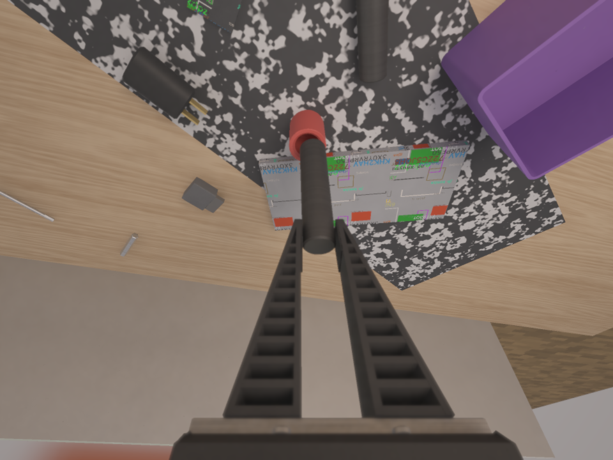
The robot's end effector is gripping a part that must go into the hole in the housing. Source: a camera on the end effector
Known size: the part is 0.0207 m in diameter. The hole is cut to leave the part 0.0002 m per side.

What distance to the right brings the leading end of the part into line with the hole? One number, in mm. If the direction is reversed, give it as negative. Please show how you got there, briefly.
Tip at (312, 148), hole at (307, 146)
Gap along the axis ≈ 7.4 mm
Pushed straight in, it lands at (312, 143)
Its miss has a component of 4.8 px to the right
Scale that way ≈ 1.22 px/mm
Offset = 4.8 / 1.22 = 3.9 mm
Answer: -3.9
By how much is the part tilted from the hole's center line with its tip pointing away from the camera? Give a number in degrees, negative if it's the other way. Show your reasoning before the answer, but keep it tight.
If it were straight, the part would be seen about 31° from end-on
It's seen about 39° from end-on
Its tail end leans 39 - 31 = 8° further from the camera, so its tip points nearer to the camera
Answer: -8
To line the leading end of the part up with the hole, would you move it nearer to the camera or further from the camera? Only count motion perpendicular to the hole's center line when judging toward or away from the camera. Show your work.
Tip at (312, 148), hole at (307, 146)
Gap along the axis ≈ 7.4 mm
Pushed straight in, it lands at (312, 143)
Its miss has a component of 2.5 px nearer to the camera
Scale that way ≈ 1.1 px/mm
Offset = 2.5 / 1.1 = 2.3 mm
Answer: Further
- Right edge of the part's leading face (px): (324, 147)
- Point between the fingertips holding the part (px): (318, 229)
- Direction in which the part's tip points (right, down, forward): [-0.02, -0.81, 0.58]
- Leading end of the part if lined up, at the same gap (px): (307, 151)
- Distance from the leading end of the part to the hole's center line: 4.6 mm
